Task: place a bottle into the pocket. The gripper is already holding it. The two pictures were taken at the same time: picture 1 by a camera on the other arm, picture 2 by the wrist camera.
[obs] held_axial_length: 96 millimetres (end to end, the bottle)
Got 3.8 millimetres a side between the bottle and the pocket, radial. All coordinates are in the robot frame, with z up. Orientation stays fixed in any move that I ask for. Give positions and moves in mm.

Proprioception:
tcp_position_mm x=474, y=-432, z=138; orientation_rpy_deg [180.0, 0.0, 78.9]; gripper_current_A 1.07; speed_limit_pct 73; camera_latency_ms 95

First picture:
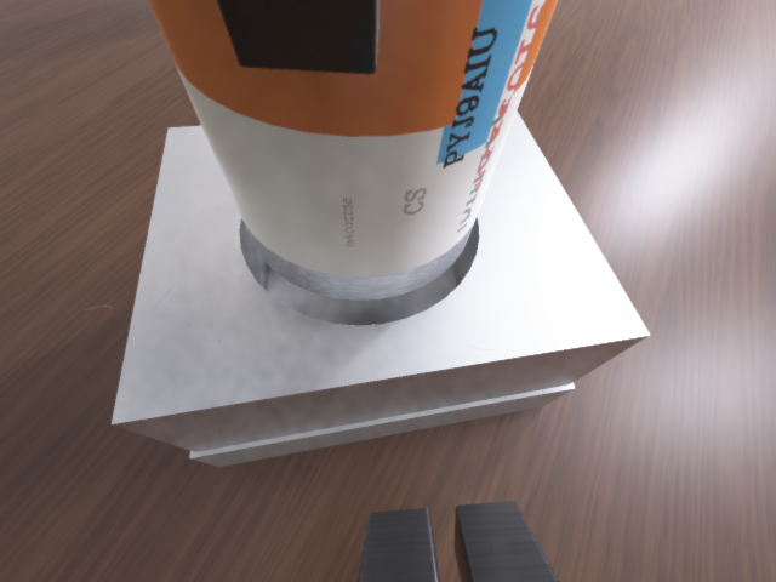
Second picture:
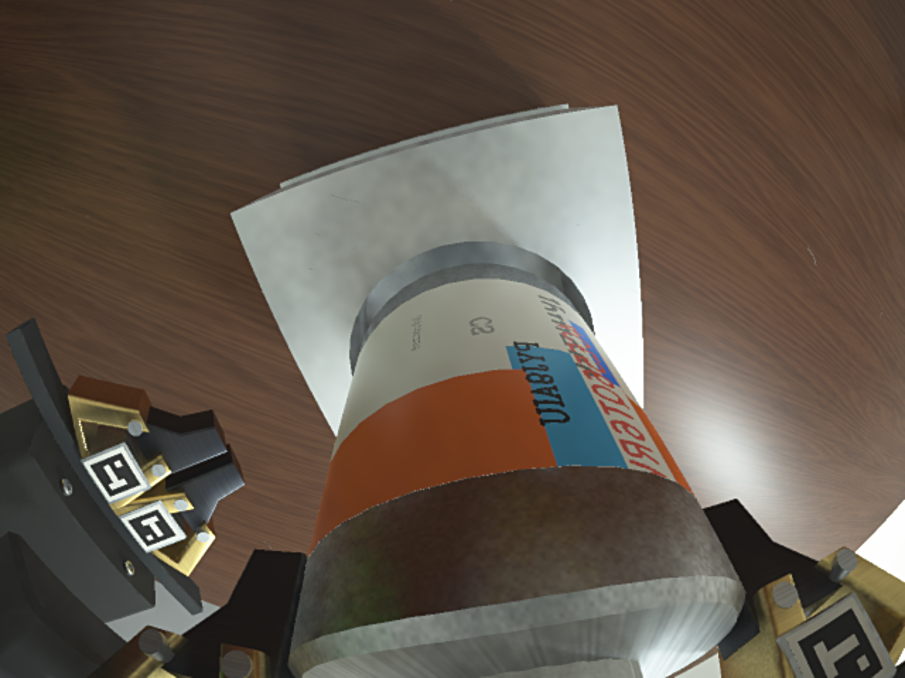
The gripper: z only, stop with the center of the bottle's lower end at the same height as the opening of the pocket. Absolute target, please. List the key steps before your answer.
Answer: Now at x=474, y=-432, z=138
Move by x=0, y=0, z=-4
x: 474 + 0 = 474
y: -432 + 0 = -432
z: 138 - 4 = 134
Answer: x=474, y=-432, z=134
